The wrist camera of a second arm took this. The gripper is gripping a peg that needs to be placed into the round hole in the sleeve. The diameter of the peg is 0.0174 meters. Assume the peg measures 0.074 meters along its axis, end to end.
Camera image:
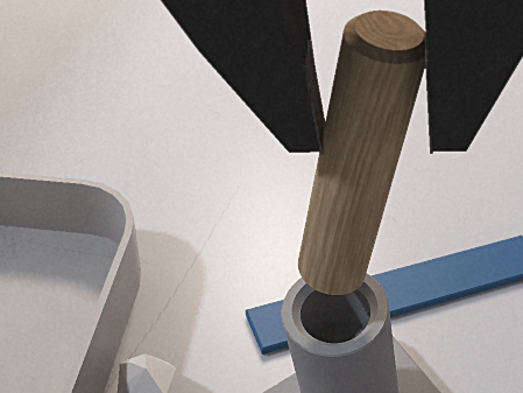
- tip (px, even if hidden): [330, 271]
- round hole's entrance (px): [334, 308]
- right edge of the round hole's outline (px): [369, 302]
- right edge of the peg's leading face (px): [356, 271]
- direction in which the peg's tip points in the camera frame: [-0.09, 0.76, 0.65]
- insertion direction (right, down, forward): [0.18, 0.74, 0.65]
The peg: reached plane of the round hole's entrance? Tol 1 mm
no
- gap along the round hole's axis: 9.4 mm
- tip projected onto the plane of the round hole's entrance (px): [334, 293]
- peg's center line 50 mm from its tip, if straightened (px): [304, 128]
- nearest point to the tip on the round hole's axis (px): [330, 286]
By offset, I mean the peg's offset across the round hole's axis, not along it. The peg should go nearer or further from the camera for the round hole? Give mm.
Nearer, 4.3 mm.
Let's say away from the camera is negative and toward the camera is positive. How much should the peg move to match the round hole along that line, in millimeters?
+4.3 mm
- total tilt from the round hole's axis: 15.3°
